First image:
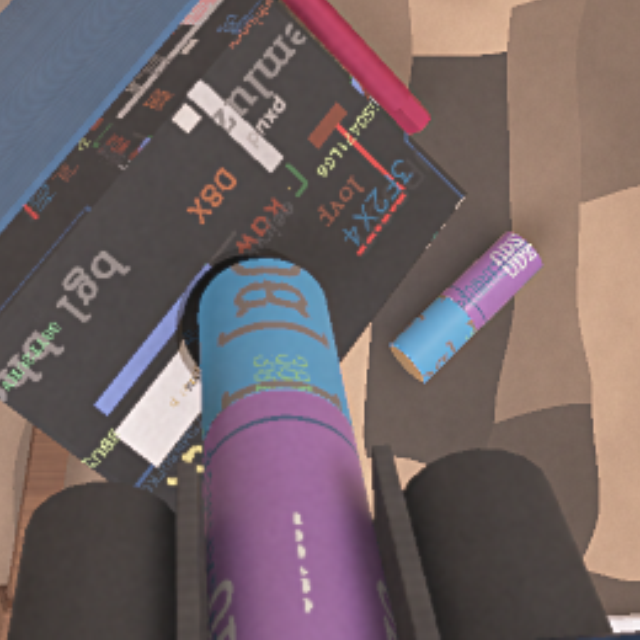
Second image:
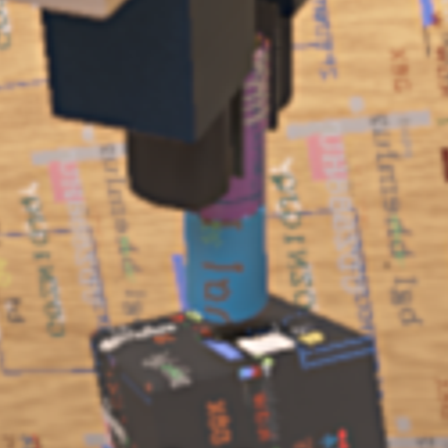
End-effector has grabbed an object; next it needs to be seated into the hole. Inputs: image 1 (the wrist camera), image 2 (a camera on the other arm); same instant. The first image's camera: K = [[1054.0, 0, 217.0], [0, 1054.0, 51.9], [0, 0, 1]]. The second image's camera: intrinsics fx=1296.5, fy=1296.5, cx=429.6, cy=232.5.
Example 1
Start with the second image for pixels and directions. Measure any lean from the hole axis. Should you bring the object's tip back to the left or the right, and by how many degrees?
The right, 6°
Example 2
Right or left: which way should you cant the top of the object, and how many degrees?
Left, 6 degrees
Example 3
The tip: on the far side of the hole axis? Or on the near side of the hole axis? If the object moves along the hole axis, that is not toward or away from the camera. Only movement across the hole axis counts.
far side
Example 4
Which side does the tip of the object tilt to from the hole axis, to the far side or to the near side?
far side
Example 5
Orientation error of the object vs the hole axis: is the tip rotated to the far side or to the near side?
far side
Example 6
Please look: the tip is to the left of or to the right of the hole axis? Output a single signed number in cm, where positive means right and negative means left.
-0.3
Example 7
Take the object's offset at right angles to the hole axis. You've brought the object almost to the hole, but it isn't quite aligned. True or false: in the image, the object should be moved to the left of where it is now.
False
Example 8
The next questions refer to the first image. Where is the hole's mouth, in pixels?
[246, 320]
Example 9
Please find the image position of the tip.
[262, 310]
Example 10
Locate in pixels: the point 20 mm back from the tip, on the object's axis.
[278, 440]
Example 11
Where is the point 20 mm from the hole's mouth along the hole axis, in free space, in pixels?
[324, 378]
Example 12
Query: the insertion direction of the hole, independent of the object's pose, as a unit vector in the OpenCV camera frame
[-0.36, -0.05, 0.93]
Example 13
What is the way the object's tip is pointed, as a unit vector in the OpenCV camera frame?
[-0.03, -0.38, 0.92]
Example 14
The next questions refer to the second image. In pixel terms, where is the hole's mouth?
[248, 329]
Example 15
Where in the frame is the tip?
[227, 298]
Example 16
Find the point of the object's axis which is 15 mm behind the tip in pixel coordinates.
[225, 228]
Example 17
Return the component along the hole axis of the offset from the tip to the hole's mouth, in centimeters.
0.6
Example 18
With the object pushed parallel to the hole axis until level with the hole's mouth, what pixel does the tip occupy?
[232, 330]
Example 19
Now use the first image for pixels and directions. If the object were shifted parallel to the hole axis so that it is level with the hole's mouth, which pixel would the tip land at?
[242, 296]
